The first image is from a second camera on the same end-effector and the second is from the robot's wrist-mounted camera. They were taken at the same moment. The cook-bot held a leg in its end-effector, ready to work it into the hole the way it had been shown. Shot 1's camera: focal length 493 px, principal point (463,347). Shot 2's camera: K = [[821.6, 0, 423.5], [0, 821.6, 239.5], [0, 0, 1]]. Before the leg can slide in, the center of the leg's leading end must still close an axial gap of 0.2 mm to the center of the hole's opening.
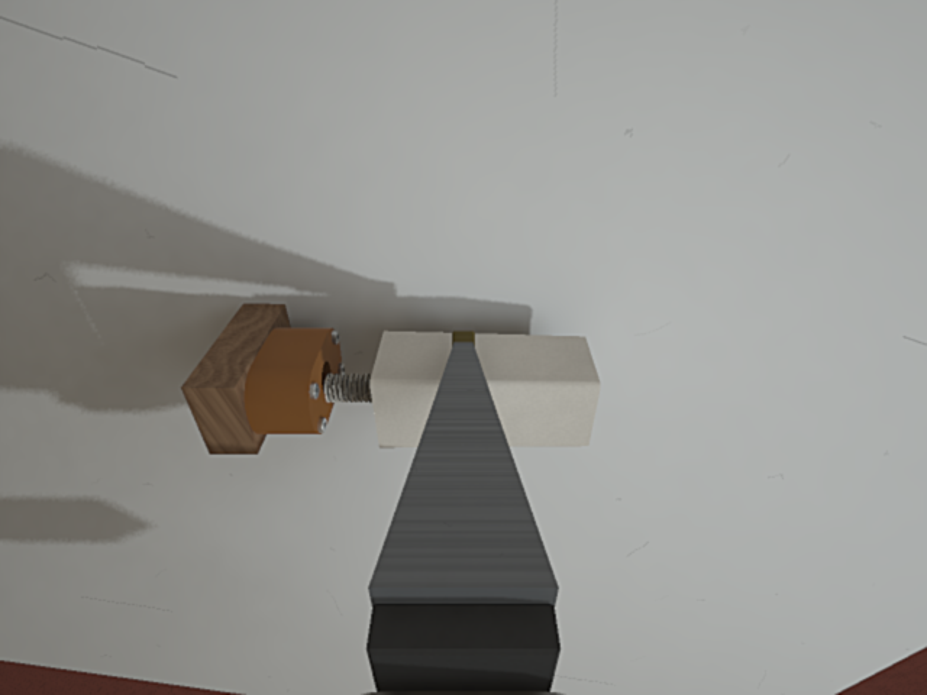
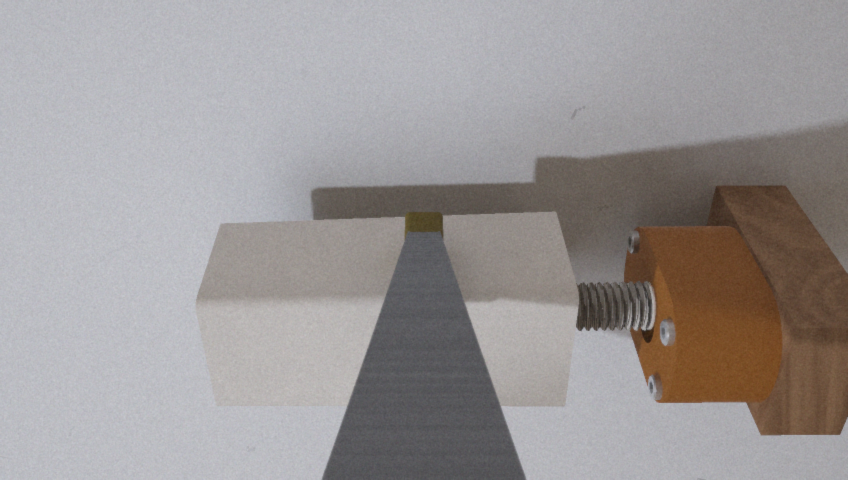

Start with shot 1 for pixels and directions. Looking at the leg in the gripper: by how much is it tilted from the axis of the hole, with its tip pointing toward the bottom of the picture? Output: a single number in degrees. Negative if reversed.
0
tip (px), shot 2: (649,305)
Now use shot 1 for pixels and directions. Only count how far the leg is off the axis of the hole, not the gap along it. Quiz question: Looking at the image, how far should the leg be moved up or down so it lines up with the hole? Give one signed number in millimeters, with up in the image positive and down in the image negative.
+3.4 mm
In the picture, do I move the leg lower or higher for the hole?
Move it higher in the picture.
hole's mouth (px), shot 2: (646,316)
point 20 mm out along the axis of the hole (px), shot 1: (386,377)
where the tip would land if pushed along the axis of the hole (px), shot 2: (650,305)
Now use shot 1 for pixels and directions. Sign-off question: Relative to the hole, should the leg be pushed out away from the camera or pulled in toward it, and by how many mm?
In toward the camera, 1.5 mm
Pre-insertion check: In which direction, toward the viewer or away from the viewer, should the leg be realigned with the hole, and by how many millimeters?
Toward the viewer, 1.5 mm
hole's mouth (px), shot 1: (326,377)
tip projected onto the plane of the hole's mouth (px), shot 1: (327,387)
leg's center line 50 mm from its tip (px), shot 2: (400,309)
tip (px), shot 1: (328,387)
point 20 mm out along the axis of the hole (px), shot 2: (548,316)
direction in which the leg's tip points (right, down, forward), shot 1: [-1.00, -0.01, 0.02]
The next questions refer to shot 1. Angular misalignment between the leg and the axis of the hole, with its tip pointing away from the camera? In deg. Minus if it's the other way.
1
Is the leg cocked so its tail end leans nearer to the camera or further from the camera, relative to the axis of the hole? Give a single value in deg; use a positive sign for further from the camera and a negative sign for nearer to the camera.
-1
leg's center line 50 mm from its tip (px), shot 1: (477,389)
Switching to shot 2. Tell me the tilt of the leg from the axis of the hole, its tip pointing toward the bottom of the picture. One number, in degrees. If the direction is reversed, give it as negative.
-1
